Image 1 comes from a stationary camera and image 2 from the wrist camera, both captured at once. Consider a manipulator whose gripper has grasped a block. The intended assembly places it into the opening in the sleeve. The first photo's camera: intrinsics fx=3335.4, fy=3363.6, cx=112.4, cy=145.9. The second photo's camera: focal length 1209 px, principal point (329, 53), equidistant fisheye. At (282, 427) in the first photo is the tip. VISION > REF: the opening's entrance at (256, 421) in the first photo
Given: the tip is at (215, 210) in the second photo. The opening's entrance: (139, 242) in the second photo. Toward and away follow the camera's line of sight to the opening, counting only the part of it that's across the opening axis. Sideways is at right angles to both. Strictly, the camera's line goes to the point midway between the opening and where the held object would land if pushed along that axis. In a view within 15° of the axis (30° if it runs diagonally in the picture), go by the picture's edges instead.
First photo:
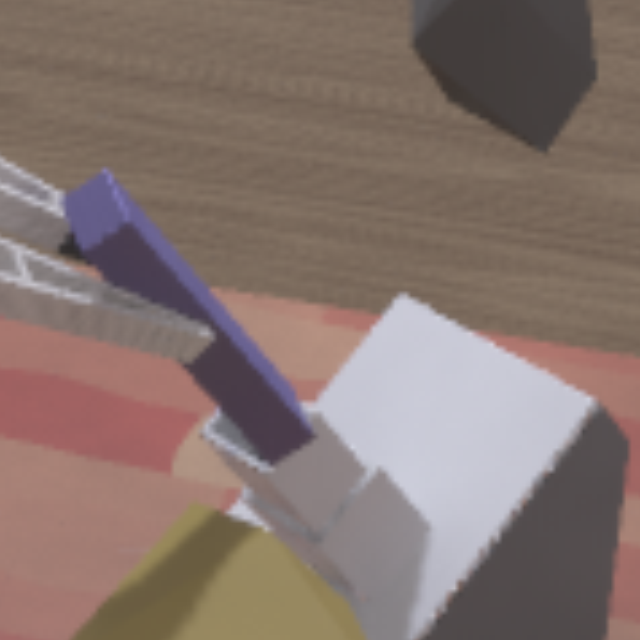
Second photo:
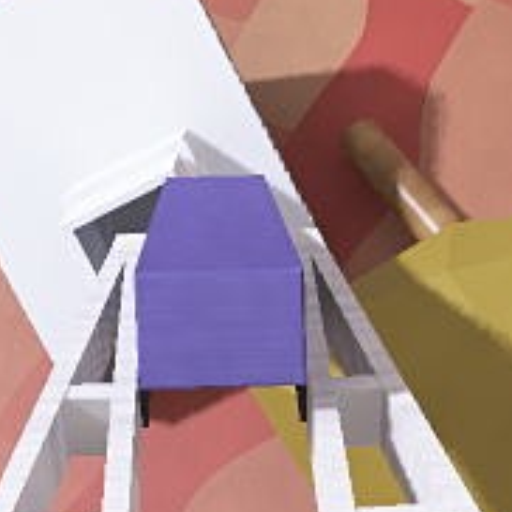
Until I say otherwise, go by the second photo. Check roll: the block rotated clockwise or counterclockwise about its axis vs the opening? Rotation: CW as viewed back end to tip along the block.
clockwise
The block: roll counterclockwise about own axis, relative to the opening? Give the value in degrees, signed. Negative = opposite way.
-26
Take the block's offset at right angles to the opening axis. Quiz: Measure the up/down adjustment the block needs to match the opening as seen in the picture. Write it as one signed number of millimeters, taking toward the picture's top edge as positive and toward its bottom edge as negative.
-6 mm
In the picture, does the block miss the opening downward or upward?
It misses upward in the picture.
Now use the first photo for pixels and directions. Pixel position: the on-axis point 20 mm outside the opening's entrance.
(210, 368)
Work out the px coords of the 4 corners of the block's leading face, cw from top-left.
(247, 415), (292, 387), (317, 439), (272, 467)
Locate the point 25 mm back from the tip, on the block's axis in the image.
(224, 360)
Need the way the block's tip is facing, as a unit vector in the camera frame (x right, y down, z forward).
[0.47, 0.55, 0.69]
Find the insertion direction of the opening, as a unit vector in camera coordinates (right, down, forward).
[0.47, 0.55, 0.69]
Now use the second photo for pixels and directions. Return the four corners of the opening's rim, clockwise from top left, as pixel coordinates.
(72, 230), (168, 181), (207, 254), (111, 302)
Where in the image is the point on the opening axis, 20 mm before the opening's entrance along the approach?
(131, 265)
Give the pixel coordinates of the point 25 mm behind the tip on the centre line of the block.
(217, 237)
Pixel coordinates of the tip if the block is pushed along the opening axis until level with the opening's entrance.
(215, 203)
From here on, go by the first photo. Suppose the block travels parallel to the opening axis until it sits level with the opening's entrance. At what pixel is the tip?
(300, 448)
